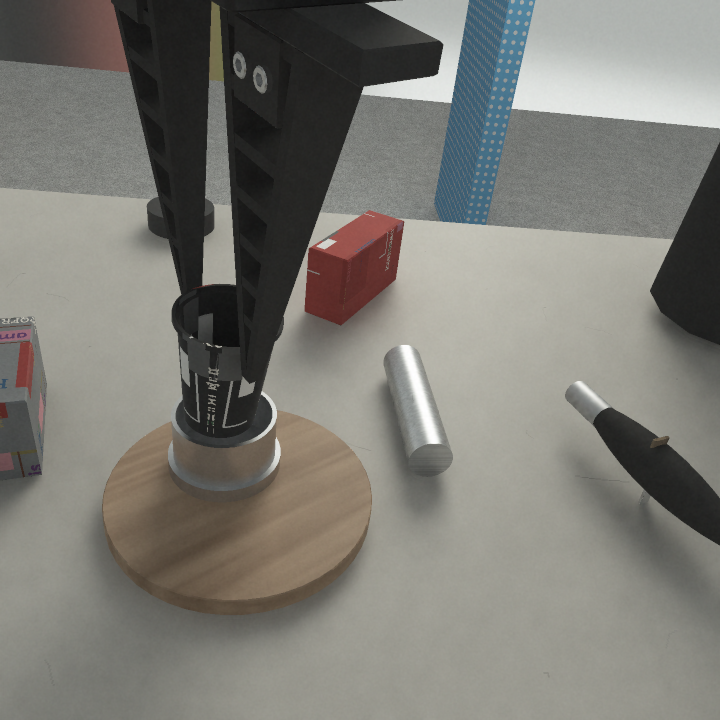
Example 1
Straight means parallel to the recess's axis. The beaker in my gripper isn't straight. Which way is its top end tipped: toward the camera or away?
Toward the camera.
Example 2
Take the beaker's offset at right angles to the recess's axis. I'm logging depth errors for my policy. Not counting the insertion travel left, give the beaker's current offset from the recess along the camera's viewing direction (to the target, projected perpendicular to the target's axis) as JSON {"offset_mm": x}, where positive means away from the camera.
{"offset_mm": -1.7}
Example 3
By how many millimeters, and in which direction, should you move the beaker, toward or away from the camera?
1.7 mm away from the camera
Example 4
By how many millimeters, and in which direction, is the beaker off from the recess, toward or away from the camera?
1.7 mm toward the camera
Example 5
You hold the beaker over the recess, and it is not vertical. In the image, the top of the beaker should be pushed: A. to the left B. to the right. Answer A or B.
A
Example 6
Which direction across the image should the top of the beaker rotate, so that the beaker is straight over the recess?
Left
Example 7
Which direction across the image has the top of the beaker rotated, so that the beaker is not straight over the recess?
Right
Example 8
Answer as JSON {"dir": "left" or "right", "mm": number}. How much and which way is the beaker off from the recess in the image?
{"dir": "left", "mm": 1.7}
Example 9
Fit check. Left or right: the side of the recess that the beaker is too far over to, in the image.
Left
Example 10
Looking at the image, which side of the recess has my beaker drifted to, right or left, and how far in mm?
Left, 1.7 mm
